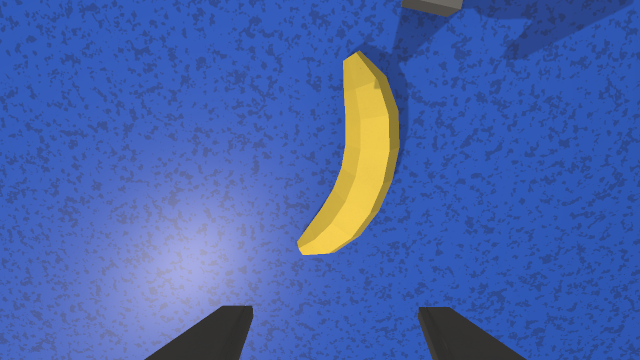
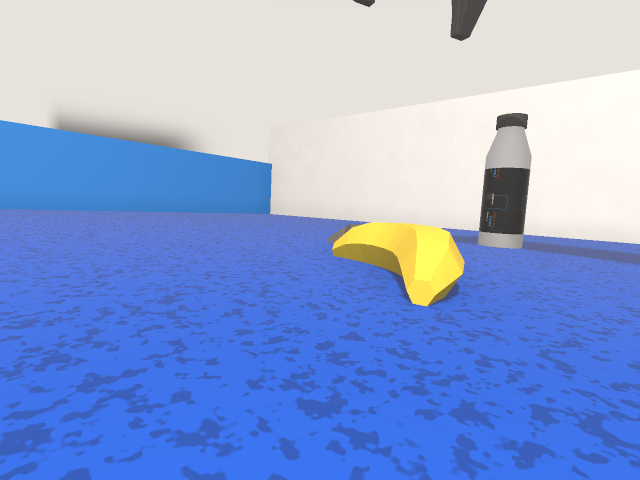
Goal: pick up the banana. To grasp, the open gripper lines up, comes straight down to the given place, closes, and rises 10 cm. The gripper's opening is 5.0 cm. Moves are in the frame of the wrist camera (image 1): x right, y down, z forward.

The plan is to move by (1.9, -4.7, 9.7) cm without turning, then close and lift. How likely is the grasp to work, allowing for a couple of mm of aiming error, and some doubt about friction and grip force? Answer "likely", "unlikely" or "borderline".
borderline

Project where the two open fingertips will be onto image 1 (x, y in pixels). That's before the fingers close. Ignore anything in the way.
(318, 168) and (404, 167)

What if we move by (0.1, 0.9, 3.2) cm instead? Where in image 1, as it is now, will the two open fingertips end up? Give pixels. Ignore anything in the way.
(271, 302) and (397, 303)

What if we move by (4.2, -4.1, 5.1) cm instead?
(367, 178) and (479, 178)

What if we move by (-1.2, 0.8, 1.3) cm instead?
(226, 318) and (372, 319)

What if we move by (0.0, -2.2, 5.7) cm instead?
(276, 217) and (383, 217)
